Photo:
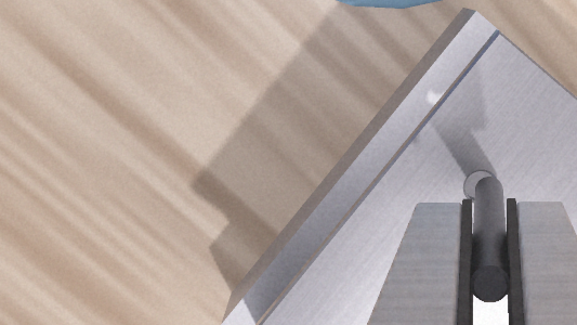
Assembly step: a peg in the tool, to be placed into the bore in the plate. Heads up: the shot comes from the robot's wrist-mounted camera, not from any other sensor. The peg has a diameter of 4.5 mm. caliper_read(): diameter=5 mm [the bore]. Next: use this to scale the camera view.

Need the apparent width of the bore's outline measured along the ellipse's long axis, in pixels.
31 px

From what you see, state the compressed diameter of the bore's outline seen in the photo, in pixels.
30 px

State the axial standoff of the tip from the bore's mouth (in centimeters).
0.2 cm

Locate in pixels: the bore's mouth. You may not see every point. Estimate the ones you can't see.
(480, 187)

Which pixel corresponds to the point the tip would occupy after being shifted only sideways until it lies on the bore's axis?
(482, 189)

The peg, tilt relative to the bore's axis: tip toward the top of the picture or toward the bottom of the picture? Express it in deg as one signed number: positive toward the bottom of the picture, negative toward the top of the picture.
0

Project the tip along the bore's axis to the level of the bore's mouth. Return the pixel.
(487, 186)

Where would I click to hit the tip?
(489, 189)

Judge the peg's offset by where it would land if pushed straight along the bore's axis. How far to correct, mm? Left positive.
1 mm

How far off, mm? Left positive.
-1 mm

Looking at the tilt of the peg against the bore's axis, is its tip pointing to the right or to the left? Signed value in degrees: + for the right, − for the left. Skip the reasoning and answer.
+11

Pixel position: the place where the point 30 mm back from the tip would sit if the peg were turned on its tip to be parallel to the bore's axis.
(535, 254)

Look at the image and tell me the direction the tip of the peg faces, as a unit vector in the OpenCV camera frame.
[0.00, -0.22, 0.98]
